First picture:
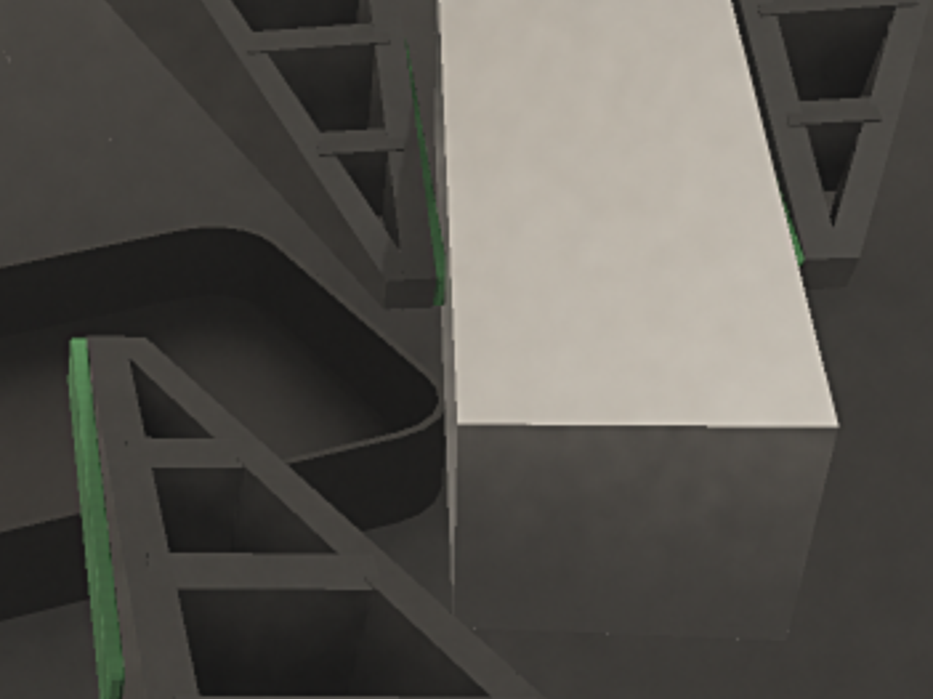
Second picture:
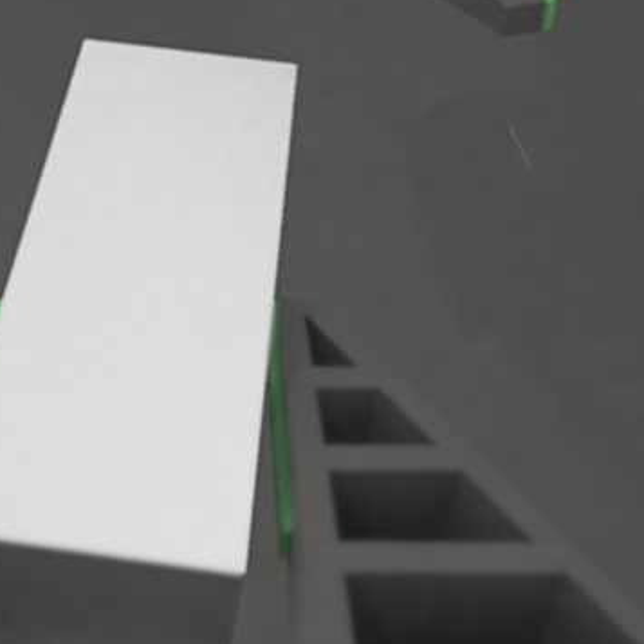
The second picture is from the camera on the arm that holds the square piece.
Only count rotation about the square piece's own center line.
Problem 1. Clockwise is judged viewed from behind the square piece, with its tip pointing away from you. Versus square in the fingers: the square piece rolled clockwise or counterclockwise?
Clockwise
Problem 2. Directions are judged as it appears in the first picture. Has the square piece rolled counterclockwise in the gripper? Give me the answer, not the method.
Yes
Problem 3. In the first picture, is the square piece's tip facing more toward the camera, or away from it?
Toward
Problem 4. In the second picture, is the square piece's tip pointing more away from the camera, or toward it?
Away
